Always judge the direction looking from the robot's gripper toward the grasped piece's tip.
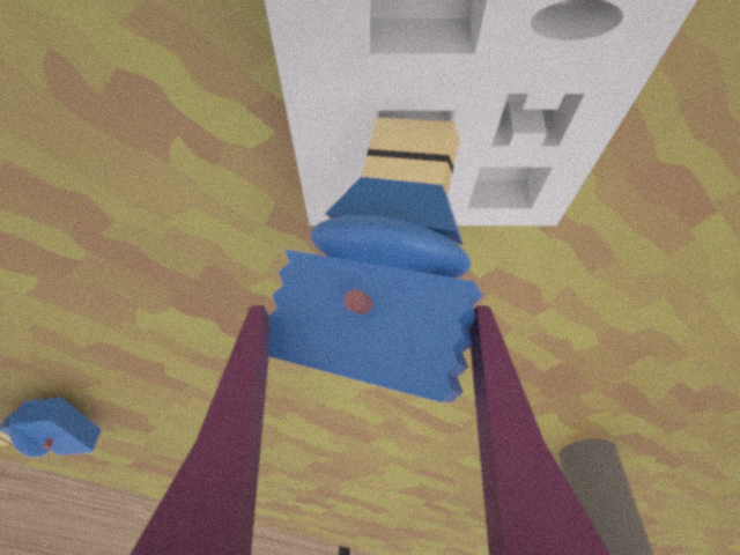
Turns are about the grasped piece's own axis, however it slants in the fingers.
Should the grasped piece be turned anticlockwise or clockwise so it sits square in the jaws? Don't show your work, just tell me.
Clockwise
